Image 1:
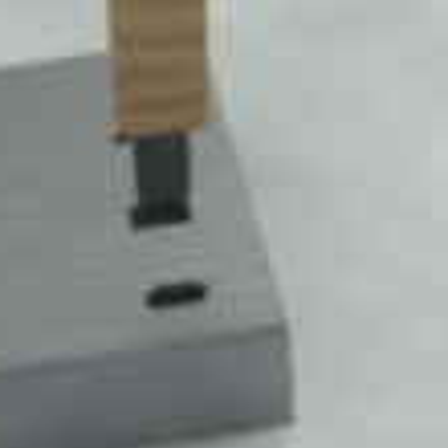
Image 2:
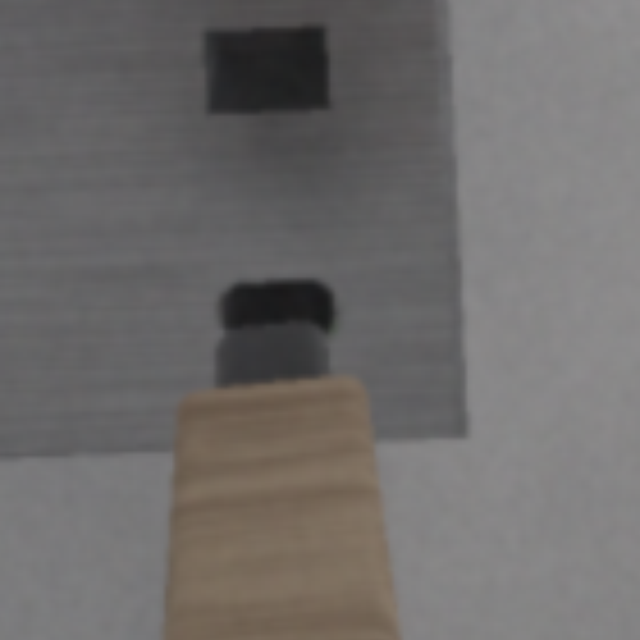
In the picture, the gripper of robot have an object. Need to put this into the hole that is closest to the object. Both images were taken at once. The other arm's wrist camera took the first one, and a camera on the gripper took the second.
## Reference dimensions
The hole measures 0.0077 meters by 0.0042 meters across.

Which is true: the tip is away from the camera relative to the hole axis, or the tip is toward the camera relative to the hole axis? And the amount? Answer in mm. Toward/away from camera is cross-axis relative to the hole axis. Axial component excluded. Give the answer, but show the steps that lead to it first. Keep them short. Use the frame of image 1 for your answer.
Image 1: tip at (163, 195), hole at (175, 293)
Image 2: tip at (271, 350), hole at (277, 316)
Let g be the gap along the axis, d the offset away from image 1's camera, and s the offset to the right in image 1
s ≈ -0.1 mm
In image 1 it looks 11.8 mm out along the axis: 0.76 g + 0.65 d = 11.8
In image 2 it looks 1.9 mm out along the axis: 0.45 g - 0.89 d - 0.04 s = 1.9
Solving: g = 12.1 mm, d = 4.0 mm
Answer: away, 4.0 mm
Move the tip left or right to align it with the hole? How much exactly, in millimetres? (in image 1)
right, 0.1 mm
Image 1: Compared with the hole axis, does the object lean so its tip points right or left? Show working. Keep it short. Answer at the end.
Tip at (163, 195)
20 mm back along its center line: (157, 47)
If it were straight, that would be at (148, 48)
The difference has a component of 9.0 px right
At about 9.12 px/mm, that's 9.0 / 9.12 = 1.0 mm
Its back end leans asin(1.0 / 20) = 3° that way, so its tip points left
Answer: left
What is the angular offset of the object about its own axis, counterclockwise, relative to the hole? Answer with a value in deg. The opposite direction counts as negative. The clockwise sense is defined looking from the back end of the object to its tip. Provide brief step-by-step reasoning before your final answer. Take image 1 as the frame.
Across its tip, its midline runs from (135, 198) to (191, 191)
Matched to the hole, that would run from (135, 198) to (191, 192)
So it's rolled about 2° counterclockwise
Answer: 2
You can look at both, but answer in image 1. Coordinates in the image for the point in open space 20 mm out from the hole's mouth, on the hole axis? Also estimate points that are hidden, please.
(160, 159)
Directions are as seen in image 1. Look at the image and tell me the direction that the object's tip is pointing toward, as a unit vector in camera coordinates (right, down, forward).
[-0.07, 0.76, 0.65]
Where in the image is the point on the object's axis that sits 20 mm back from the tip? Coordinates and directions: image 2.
(280, 565)
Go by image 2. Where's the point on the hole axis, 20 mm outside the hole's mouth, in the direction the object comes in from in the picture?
(268, 497)
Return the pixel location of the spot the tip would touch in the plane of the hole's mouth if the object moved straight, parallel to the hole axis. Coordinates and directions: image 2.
(276, 256)
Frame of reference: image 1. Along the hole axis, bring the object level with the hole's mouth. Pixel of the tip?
(172, 272)
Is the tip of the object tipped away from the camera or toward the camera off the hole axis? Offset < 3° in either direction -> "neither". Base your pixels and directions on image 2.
neither
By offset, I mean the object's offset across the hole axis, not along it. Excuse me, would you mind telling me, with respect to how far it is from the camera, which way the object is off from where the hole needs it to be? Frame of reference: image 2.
Too near the camera
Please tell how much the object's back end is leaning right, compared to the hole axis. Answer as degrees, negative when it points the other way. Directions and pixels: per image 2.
3
